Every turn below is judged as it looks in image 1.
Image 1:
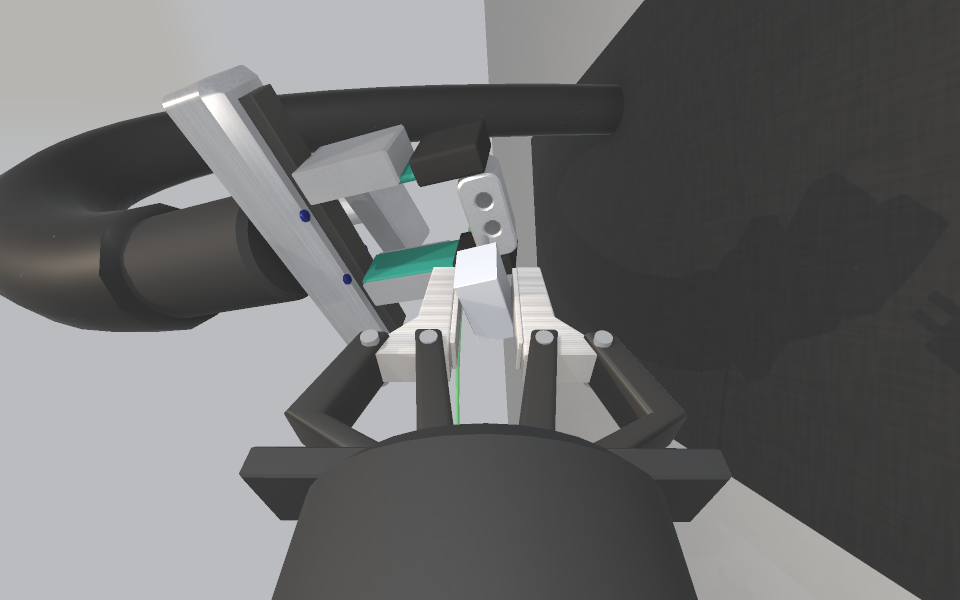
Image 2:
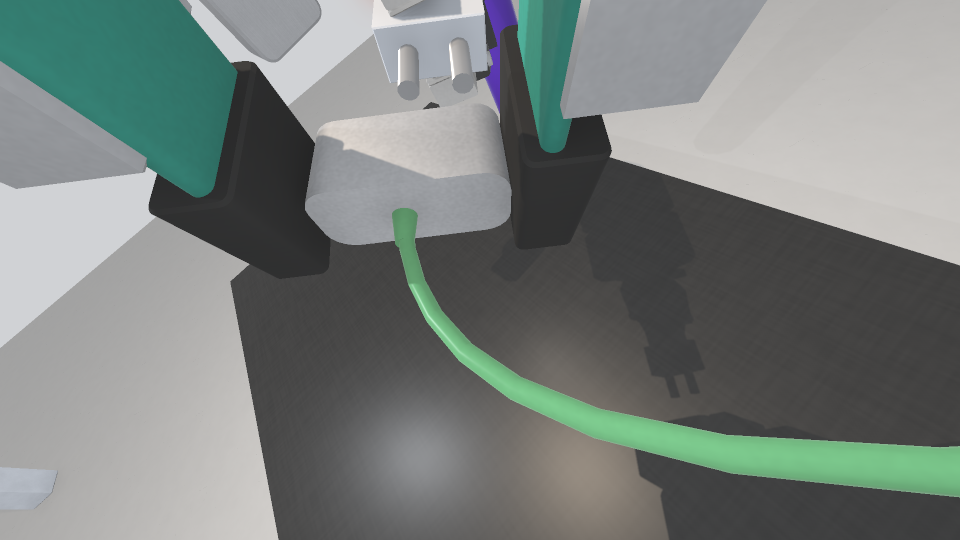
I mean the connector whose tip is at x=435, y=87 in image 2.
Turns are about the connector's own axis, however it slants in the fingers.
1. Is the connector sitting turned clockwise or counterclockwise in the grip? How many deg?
Counterclockwise, 16 deg

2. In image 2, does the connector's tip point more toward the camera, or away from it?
Toward

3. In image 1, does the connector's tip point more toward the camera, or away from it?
Away

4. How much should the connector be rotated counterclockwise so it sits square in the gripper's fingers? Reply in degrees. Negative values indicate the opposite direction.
-16
